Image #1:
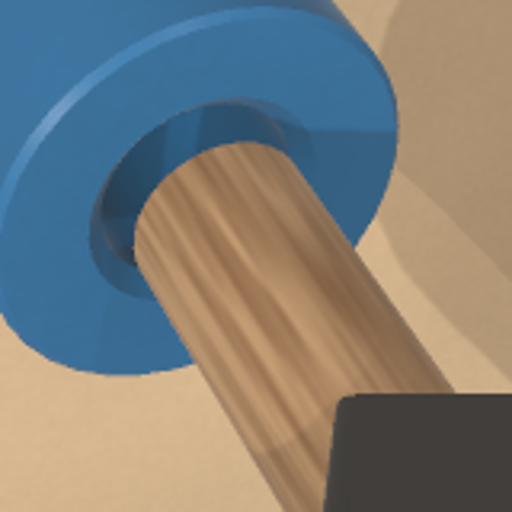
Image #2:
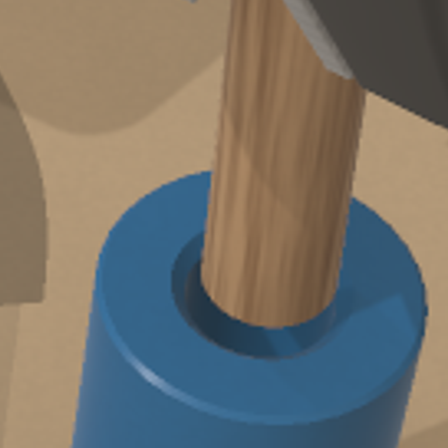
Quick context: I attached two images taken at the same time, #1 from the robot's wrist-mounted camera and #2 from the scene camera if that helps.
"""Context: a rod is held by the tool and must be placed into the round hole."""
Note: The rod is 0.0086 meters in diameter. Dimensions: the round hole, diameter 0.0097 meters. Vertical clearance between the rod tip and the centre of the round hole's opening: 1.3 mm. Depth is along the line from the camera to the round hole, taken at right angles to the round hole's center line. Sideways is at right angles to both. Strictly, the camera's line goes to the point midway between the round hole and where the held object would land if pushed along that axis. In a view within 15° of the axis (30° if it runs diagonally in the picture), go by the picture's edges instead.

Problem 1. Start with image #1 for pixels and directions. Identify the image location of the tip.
(219, 219)

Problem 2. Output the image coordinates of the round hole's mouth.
(204, 200)

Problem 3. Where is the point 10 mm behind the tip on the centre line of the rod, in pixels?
(307, 353)

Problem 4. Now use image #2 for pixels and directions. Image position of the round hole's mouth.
(262, 288)

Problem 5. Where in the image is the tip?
(269, 274)

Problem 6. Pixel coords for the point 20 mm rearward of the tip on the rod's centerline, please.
(298, 54)

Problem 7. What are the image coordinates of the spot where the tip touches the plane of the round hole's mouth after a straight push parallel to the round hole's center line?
(267, 287)

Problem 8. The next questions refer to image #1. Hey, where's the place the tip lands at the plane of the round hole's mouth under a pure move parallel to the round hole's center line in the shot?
(208, 202)
